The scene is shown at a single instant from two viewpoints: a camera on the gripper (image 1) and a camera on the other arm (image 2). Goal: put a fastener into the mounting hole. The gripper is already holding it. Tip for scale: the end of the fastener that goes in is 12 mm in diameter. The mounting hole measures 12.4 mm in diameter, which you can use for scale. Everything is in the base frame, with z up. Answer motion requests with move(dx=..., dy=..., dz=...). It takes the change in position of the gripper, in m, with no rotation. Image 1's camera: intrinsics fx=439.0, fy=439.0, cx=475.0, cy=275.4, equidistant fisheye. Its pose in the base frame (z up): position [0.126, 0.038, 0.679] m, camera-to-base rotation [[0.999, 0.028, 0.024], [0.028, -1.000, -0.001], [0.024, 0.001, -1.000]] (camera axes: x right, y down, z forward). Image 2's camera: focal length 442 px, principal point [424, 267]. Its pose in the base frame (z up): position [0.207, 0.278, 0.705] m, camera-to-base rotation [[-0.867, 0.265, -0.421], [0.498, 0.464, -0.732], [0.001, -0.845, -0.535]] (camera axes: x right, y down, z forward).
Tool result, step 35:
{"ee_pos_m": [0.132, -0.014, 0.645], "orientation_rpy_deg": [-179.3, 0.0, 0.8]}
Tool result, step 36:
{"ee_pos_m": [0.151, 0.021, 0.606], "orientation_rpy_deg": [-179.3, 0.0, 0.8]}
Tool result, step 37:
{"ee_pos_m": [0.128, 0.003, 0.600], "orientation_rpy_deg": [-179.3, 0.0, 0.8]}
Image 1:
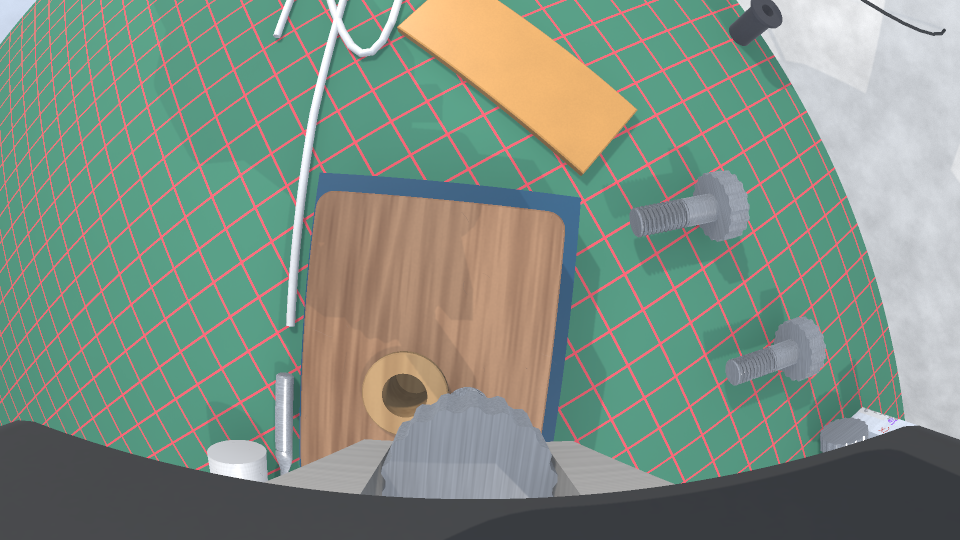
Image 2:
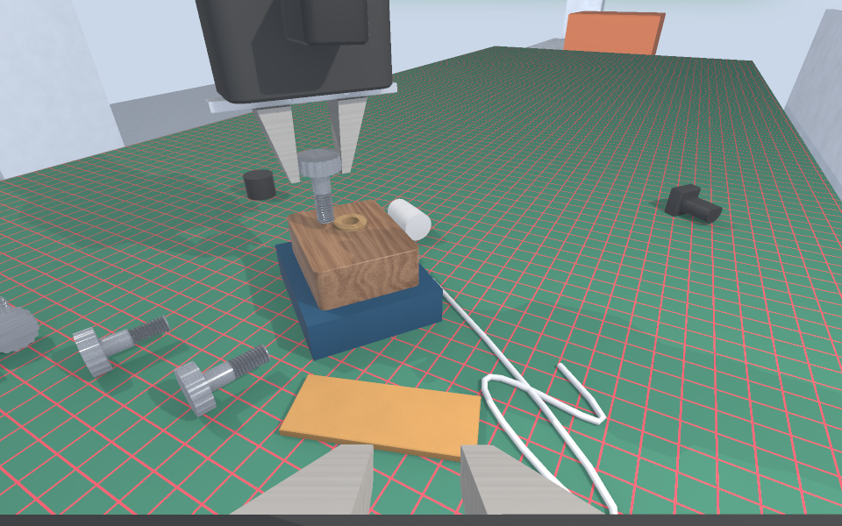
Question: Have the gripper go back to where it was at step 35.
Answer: move(dx=0.004, dy=-0.017, dz=0.045)
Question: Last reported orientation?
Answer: [-179.3, 0.0, 0.8]
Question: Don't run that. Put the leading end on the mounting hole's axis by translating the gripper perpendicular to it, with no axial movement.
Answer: move(dx=-0.017, dy=0.001, dz=0.000)
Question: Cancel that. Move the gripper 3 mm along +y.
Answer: move(dx=0.000, dy=0.003, dz=0.000)
